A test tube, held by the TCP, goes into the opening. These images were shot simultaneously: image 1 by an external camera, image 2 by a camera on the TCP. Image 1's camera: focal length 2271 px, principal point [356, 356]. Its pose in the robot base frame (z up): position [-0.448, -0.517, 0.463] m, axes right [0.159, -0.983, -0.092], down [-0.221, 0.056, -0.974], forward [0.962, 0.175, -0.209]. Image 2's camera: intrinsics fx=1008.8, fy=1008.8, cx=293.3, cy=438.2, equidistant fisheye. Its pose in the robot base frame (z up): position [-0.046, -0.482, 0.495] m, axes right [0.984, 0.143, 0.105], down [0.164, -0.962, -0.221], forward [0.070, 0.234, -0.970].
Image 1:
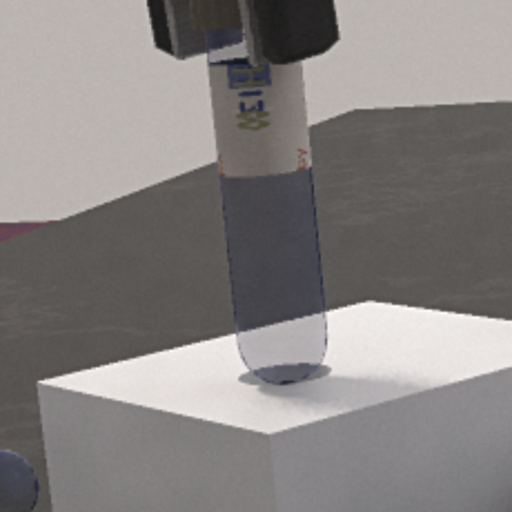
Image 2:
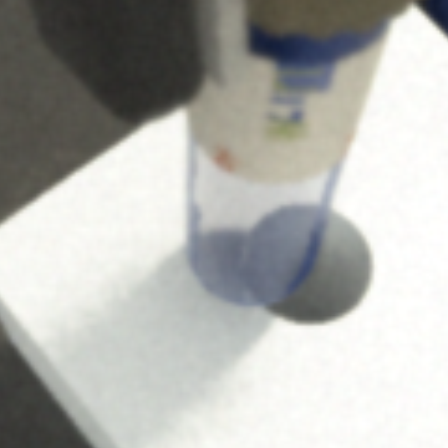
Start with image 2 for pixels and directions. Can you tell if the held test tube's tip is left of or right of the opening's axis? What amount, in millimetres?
left, 7.8 mm

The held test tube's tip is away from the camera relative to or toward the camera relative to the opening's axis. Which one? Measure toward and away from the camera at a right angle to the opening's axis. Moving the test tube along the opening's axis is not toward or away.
toward

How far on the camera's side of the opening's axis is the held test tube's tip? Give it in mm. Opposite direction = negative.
2.4
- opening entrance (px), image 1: [285, 374]
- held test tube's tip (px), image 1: [287, 382]
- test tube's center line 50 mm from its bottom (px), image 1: [259, 113]
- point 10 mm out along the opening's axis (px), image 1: [279, 322]
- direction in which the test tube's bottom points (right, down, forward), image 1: [0.09, 0.97, 0.21]
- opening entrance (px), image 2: [308, 262]
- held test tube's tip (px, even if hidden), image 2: [247, 264]
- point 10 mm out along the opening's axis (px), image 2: [317, 231]
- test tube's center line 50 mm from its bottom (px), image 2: [283, 47]
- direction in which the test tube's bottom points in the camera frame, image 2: [-0.11, 0.22, 0.97]
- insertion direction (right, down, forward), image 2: [-0.11, 0.22, 0.97]
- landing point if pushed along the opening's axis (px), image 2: [247, 265]
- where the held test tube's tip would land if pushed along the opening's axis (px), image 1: [287, 383]
